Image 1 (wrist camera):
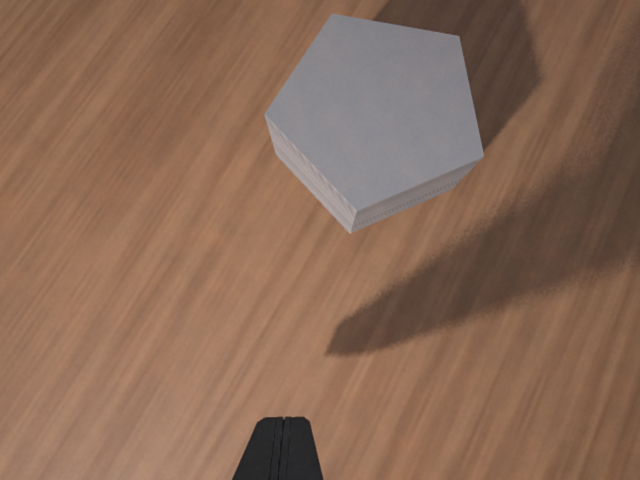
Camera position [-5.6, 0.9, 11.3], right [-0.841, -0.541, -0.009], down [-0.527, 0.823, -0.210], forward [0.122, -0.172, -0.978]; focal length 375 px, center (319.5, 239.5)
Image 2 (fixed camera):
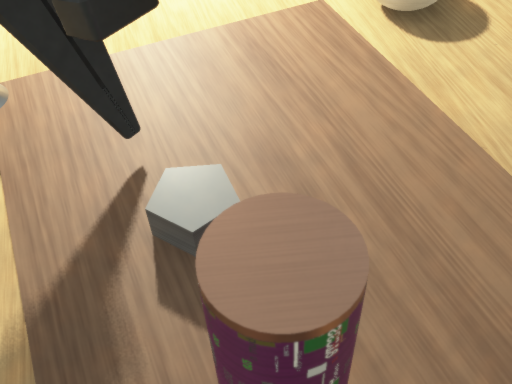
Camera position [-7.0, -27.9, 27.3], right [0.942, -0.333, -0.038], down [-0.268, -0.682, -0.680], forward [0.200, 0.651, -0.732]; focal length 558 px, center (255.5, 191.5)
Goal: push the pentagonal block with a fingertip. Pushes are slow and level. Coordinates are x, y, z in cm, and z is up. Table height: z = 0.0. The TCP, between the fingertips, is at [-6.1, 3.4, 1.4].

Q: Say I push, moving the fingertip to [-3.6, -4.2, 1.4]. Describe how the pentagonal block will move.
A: It slides along with almost no turn.

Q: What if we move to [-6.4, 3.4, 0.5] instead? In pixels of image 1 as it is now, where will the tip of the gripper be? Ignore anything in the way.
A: [296, 419]
